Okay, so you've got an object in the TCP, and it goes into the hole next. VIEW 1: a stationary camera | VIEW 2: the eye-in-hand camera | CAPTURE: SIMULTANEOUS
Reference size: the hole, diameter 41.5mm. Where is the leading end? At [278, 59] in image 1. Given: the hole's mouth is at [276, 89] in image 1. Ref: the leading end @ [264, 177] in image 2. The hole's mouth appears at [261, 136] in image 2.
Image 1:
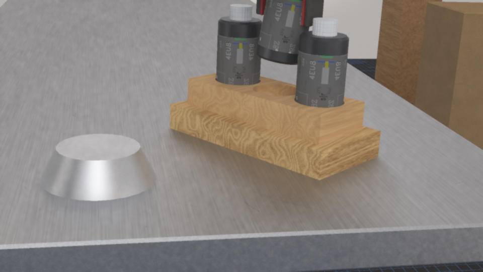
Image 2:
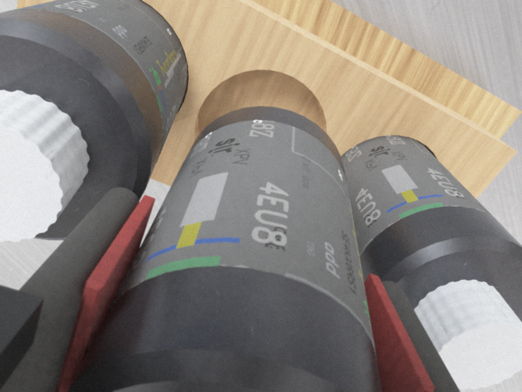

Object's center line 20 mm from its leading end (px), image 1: [283, 36]
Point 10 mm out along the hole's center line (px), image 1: [277, 78]
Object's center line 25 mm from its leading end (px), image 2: [255, 239]
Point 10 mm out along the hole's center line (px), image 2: [262, 149]
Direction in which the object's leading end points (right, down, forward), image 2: [0.09, -0.55, 0.83]
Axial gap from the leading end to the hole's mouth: 27 mm
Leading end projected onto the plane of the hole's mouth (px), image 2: [260, 137]
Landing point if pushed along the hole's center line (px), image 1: [276, 89]
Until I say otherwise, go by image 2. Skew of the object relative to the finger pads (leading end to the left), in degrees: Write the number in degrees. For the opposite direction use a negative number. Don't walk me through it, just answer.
-1.2
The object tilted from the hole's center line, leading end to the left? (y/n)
No
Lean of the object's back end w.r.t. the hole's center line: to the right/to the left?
Left
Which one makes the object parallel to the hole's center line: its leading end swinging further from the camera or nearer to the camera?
Further
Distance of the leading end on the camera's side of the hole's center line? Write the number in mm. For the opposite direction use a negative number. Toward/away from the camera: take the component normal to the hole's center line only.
0
